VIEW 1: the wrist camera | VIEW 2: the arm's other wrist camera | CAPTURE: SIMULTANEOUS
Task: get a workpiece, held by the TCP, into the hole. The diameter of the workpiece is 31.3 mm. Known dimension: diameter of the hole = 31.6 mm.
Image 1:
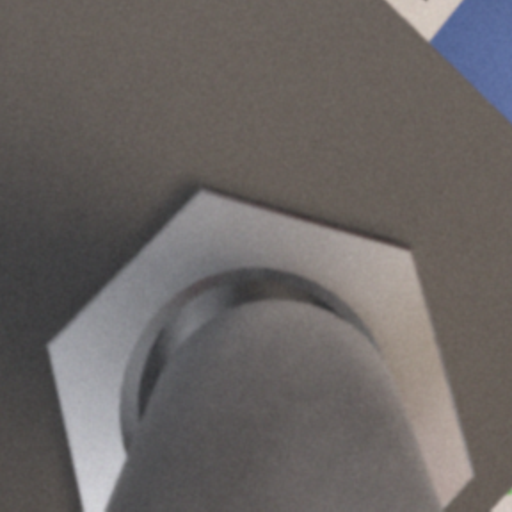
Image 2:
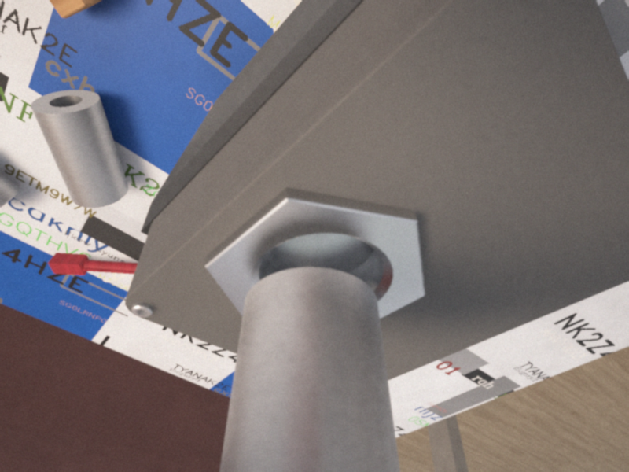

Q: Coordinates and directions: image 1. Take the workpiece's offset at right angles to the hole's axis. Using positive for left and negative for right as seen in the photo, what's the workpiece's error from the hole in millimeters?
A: -3 mm

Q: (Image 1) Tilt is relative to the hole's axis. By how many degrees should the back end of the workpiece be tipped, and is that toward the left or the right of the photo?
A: 3°, toward the left.
